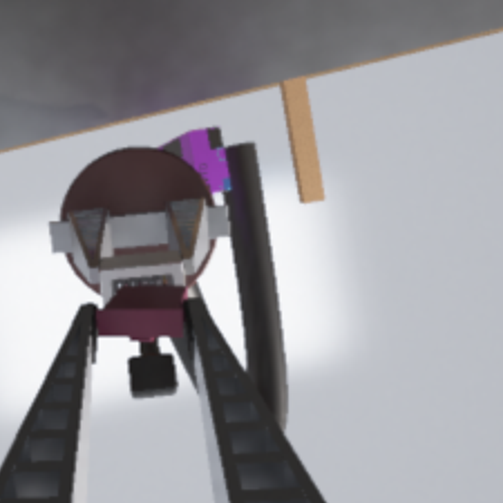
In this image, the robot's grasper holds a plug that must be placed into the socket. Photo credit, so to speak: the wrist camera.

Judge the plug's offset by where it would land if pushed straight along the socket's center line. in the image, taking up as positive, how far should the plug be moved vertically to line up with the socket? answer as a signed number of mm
-1.5 mm
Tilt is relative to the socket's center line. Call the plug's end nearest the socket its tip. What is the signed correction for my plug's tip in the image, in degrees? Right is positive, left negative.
-9°
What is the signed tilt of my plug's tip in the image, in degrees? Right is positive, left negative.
9°
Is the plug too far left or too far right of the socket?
right
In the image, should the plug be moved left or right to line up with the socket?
Left
